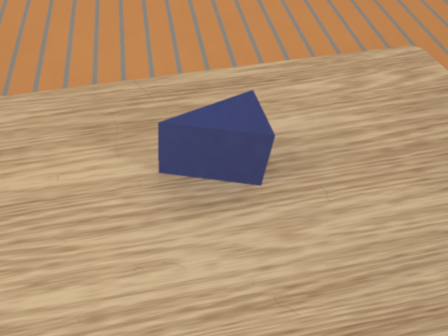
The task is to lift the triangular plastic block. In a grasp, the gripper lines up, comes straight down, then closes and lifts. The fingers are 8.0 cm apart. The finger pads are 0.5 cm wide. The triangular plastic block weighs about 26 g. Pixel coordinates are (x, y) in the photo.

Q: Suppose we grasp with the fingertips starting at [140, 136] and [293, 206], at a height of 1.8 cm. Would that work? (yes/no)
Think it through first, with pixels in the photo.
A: Way in: clear.
The fingers overlap it by 1.6 cm from their tips.
Width at the pads: 1.1 cm
Once gripped, the pads press on it about 20° from head-on.
Weight: about 26 g
Center of mass: [224, 141], 2.9 cm horizontally from the middle of where it's gripped
The pads can hold that.
Answer: yes
